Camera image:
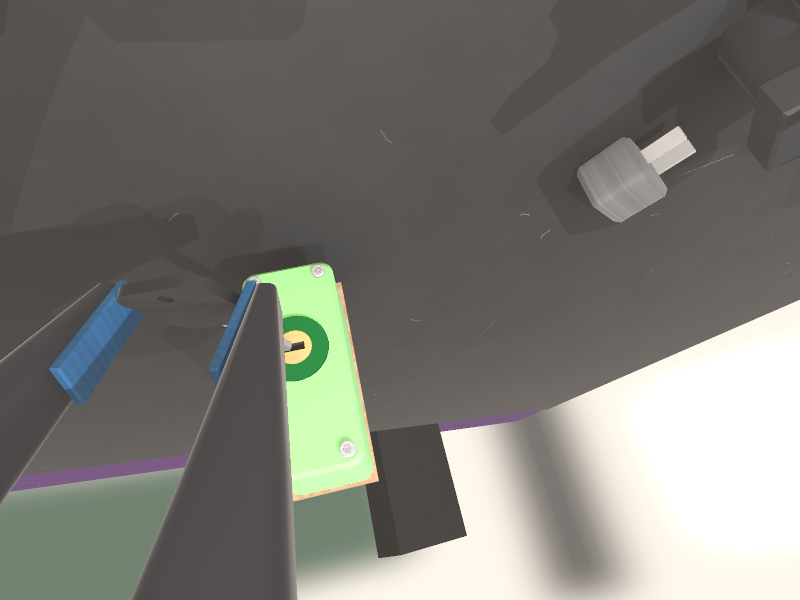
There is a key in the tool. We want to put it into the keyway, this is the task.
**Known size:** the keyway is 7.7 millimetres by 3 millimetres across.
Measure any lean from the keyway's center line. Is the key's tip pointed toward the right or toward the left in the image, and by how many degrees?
Toward the right, 18°

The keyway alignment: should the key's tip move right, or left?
right

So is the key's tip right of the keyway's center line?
no

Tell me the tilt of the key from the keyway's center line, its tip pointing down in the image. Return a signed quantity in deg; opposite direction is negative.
-5

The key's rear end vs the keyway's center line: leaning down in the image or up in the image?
down

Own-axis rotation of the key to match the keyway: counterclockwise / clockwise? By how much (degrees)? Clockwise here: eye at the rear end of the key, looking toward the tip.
counterclockwise, 13 degrees

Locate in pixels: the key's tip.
(287,347)

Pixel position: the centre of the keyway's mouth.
(293,347)

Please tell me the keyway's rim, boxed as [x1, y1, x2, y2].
[282, 341, 305, 353]

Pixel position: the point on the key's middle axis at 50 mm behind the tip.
(184,301)

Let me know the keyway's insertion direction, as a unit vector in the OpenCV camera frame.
[0.00, 0.45, 0.89]

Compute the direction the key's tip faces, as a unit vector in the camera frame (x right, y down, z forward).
[0.32, 0.34, 0.89]

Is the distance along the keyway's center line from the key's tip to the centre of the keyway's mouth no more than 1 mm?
yes

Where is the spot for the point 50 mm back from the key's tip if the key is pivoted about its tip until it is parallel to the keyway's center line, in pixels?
(243,280)

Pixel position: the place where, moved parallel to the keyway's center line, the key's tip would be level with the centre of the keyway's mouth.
(287,348)
